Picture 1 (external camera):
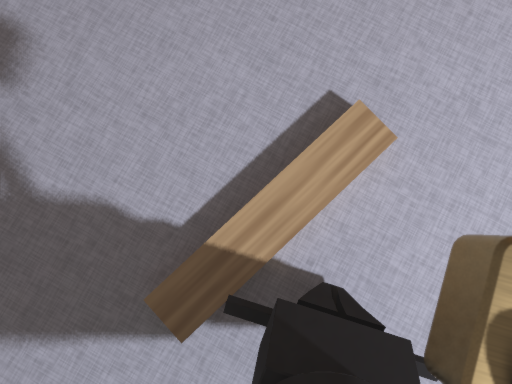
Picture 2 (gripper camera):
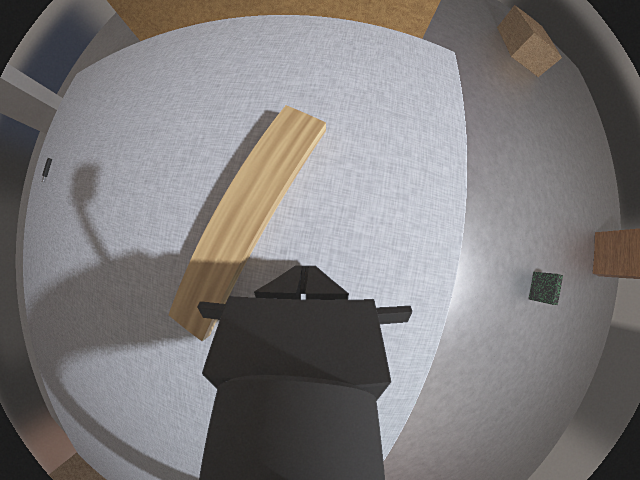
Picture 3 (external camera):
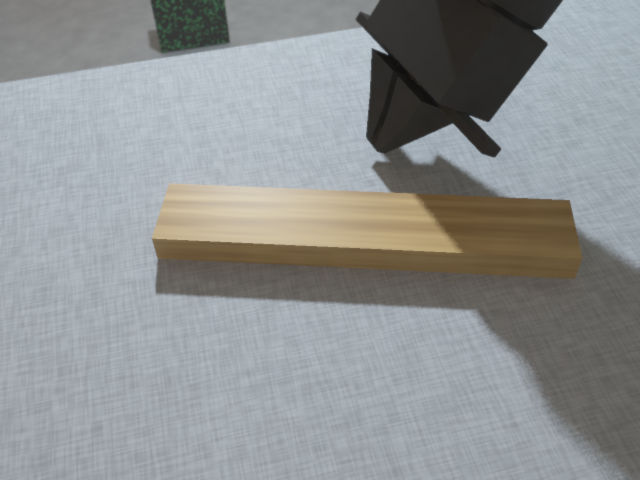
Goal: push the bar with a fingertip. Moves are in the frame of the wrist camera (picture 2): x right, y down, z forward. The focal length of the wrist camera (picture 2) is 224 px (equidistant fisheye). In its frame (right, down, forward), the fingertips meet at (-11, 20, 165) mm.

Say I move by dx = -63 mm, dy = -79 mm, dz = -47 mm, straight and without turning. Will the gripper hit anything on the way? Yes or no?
No

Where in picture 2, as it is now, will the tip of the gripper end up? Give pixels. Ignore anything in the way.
(202, 146)

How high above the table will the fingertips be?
58 mm

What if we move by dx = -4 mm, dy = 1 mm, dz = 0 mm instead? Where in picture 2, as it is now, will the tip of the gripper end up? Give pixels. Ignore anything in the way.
(300, 268)

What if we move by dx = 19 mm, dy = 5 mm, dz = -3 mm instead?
(331, 274)

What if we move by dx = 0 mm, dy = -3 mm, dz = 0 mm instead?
(305, 263)
